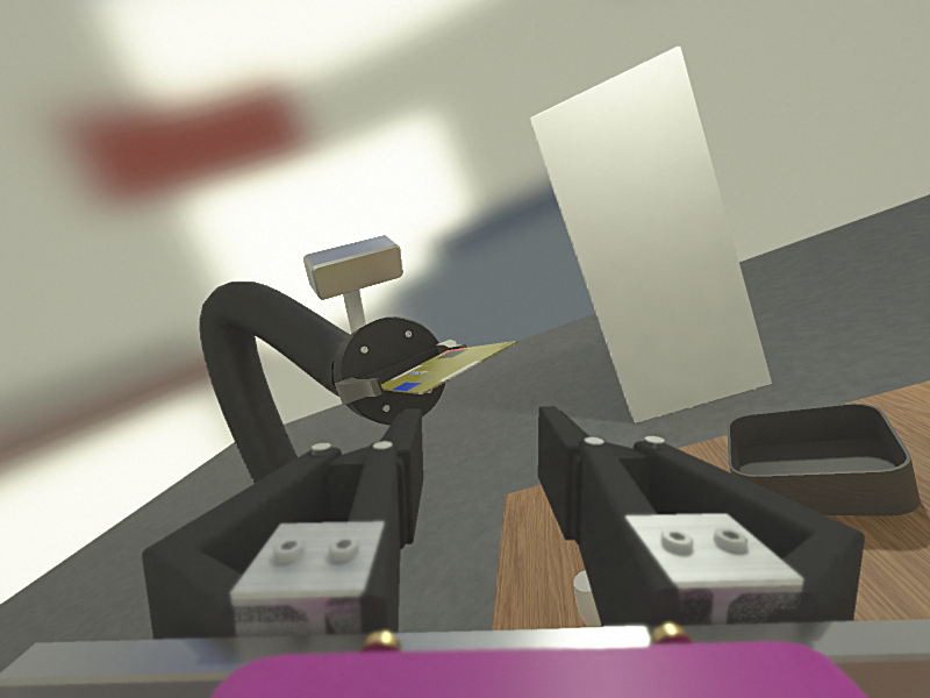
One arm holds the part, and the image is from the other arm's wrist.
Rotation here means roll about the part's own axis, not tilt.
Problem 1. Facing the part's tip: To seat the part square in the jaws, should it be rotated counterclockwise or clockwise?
clockwise

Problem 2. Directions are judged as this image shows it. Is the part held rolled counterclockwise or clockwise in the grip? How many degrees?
counterclockwise, 5 deg

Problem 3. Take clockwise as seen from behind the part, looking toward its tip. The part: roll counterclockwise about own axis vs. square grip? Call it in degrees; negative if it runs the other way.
-5
